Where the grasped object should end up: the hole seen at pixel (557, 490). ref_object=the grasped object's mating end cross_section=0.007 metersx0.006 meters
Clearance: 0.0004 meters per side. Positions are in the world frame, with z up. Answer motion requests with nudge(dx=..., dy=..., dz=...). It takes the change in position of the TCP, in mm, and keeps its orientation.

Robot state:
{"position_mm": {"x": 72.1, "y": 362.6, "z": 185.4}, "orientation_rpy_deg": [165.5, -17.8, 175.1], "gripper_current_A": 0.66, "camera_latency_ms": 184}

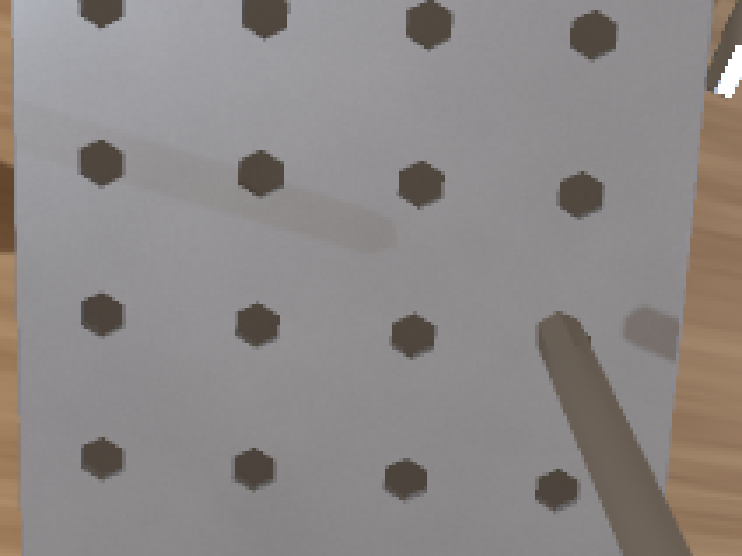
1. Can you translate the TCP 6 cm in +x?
nudge(dx=60.0, dy=0.0, dz=0.0)
